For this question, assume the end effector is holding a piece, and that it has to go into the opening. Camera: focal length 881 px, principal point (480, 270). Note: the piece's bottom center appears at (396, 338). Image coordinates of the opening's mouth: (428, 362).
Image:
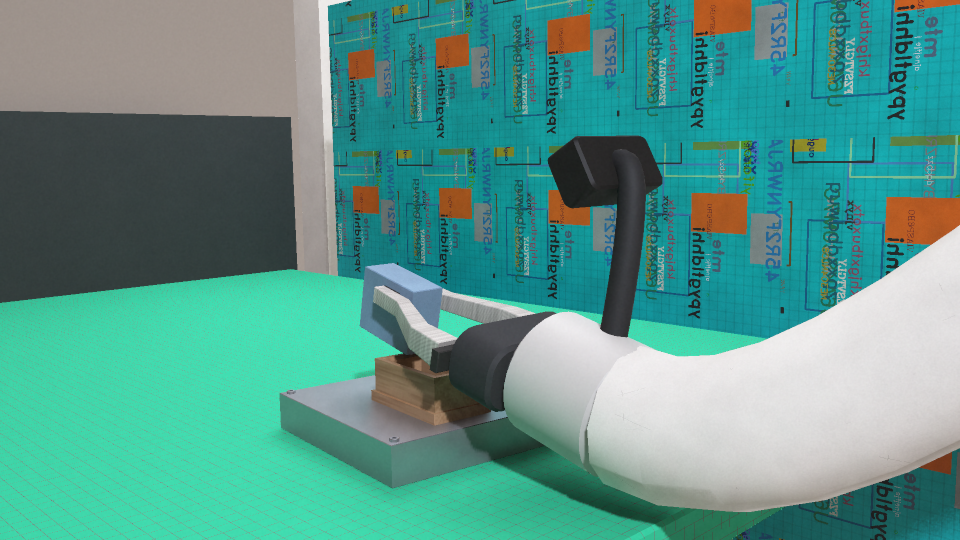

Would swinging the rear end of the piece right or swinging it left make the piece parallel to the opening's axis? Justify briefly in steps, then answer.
Bottom at (396, 338)
30 mm back along its center line: (401, 293)
If it were straight, that would be at (395, 291)
The difference has a component of 6.2 px right
At about 1.6 px/mm, that's 6.2 / 1.6 = 3.9 mm
Its rear end leans asin(3.9 / 30) = 7° that way, so its bottom points left
Final answer: Left
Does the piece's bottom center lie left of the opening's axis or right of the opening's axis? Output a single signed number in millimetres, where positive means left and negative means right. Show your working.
Bottom at (396, 338), opening at (428, 362)
Gap along the axis ≈ 7.6 mm
Pushed straight in, it lands at (397, 349)
Its miss has a component of 30.9 px left
Scale that way ≈ 1.64 px/mm
Offset = 30.9 / 1.64 = 18.8 mm
Final answer: +18.8
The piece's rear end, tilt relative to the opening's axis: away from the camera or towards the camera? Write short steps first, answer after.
If it were straight, the piece would be seen about 78° from end-on
It's seen about 68° from end-on
Its rear end leans 78 - 68 = 10° towards the camera, so its bottom points away from the camera
Final answer: Towards
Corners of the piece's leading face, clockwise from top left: (360, 326), (387, 322), (434, 349), (406, 355)
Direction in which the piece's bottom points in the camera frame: [-0.13, 0.95, 0.29]
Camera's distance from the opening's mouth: 52.5 cm
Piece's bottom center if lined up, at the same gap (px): (428, 350)
